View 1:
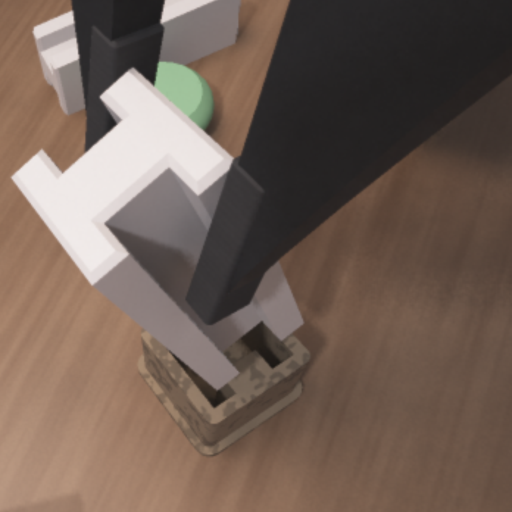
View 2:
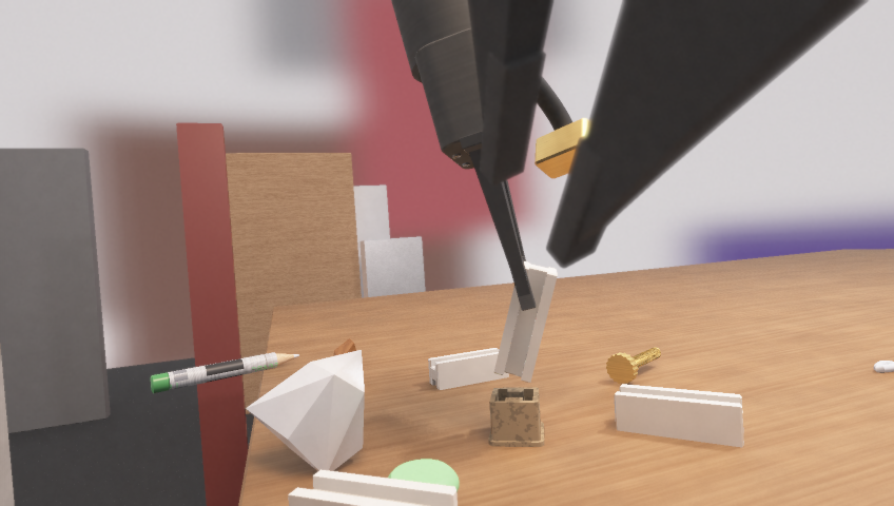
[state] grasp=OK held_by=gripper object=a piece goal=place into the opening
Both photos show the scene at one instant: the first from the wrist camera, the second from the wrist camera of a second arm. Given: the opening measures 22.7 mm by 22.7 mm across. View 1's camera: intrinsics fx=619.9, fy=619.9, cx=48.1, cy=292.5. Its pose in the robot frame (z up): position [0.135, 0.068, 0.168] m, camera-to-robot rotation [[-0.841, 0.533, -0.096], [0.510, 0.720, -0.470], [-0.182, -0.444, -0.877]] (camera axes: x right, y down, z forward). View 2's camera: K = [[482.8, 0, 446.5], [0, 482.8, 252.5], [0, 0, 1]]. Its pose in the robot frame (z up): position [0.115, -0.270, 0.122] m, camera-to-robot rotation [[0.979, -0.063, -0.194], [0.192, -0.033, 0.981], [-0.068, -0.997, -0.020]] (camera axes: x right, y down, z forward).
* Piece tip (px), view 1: [227, 320]
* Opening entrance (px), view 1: [222, 343]
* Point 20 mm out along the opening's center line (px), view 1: [228, 308]
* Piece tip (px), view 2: [513, 372]
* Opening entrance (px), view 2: [514, 394]
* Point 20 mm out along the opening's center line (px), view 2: [512, 362]
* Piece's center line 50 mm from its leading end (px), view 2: [531, 295]
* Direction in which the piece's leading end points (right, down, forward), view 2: [-0.20, 0.97, 0.15]
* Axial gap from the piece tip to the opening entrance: 14 mm
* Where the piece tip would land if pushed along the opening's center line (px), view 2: [514, 394]
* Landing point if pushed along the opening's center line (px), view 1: [222, 343]
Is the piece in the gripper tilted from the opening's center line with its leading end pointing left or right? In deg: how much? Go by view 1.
Right, 15°
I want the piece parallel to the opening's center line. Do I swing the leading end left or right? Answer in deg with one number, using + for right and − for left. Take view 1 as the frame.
-15
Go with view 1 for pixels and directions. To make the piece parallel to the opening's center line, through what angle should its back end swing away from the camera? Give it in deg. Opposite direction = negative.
+9
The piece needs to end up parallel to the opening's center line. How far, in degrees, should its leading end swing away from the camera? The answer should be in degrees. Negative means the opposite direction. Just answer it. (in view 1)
-9
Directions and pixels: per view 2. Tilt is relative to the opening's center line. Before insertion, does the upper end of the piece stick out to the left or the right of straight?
right
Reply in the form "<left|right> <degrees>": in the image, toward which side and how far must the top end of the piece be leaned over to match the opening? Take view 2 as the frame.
left 17
